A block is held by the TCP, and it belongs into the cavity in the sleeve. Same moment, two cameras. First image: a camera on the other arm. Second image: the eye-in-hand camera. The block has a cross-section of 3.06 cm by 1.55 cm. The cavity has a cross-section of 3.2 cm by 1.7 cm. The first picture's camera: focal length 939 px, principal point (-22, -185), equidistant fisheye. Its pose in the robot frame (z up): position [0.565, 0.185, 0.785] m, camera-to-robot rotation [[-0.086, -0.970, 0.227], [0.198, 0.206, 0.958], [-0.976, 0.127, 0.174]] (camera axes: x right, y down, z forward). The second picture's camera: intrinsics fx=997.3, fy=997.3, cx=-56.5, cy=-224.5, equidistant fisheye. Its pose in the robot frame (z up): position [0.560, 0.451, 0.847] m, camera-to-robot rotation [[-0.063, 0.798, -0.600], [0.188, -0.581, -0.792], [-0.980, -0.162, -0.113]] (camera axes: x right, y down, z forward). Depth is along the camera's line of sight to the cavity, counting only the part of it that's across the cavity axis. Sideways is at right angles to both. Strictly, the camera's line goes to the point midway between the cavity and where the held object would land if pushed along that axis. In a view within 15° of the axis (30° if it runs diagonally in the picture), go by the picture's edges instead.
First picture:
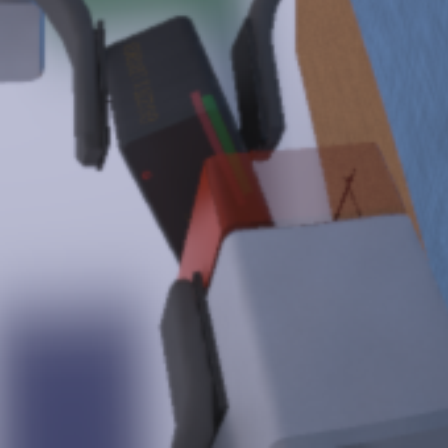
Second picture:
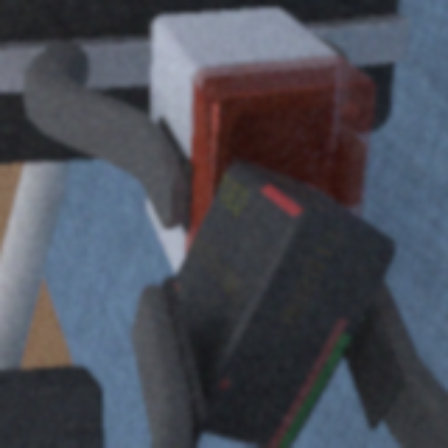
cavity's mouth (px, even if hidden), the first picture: (266, 240)
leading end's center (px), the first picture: (203, 198)
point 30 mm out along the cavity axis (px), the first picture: (226, 103)
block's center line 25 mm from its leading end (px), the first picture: (176, 103)
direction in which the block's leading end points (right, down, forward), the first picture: [-0.02, 0.28, -0.96]
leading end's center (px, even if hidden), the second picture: (231, 268)
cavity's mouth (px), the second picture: (289, 213)
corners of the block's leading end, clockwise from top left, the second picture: (234, 161), (317, 192), (227, 367), (143, 341)
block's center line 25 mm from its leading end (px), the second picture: (293, 335)
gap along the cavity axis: 4.3 mm
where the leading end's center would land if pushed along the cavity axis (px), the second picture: (223, 254)
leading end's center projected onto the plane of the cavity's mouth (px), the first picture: (209, 221)

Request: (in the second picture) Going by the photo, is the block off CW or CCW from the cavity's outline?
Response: It's off 26° CW.

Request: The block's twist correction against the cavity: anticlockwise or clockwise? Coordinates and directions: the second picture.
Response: The twist correction is anticlockwise.

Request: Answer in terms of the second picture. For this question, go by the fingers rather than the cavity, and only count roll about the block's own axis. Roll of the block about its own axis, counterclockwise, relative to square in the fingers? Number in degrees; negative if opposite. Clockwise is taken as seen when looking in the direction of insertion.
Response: -26

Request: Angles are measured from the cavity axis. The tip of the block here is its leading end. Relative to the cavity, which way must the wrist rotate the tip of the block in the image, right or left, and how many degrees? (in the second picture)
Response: Right, 6 degrees

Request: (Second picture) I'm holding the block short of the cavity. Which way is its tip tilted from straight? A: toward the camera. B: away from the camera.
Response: B

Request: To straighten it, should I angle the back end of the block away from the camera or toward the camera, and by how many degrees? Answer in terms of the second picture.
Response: Away from the camera, 7 degrees
